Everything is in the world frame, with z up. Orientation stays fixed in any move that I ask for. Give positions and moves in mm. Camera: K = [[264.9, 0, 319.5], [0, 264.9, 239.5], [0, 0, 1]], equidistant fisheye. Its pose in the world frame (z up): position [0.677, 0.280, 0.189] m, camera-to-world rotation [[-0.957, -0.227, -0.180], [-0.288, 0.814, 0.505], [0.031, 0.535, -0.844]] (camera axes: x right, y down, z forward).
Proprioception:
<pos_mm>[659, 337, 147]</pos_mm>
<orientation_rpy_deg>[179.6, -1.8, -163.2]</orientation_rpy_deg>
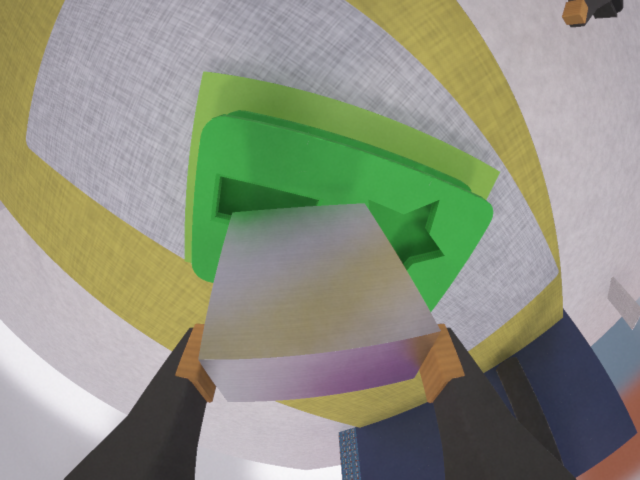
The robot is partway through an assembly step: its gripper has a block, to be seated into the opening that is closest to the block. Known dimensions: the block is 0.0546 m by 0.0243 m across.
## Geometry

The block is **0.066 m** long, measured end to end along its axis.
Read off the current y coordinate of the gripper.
337 mm
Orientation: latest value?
[179.6, -1.8, -163.2]
